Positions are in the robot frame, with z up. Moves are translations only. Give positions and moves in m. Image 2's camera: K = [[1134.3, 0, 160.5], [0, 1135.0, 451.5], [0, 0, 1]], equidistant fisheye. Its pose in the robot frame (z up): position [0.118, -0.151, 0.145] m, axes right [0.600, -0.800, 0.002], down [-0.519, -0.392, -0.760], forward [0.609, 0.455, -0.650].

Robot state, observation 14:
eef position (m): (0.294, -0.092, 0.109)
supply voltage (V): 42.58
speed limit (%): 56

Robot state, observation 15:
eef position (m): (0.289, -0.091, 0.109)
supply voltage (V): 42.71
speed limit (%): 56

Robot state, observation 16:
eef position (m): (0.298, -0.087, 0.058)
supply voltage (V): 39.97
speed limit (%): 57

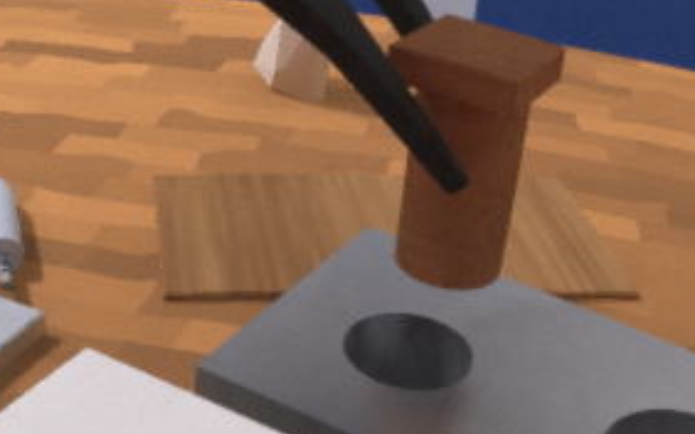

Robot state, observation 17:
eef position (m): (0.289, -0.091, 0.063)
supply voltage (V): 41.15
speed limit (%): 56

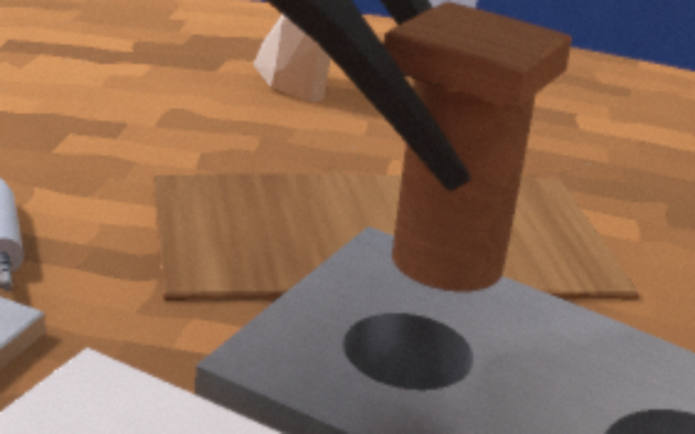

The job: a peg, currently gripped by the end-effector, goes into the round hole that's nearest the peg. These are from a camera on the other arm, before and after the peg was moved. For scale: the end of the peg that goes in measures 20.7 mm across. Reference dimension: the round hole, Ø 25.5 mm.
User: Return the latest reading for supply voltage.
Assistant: 41.15 V

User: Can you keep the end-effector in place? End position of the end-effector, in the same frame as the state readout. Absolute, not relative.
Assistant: (0.289, -0.091, 0.063)

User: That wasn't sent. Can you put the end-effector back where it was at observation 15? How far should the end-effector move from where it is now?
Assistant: (0.000, 0.000, 0.046)
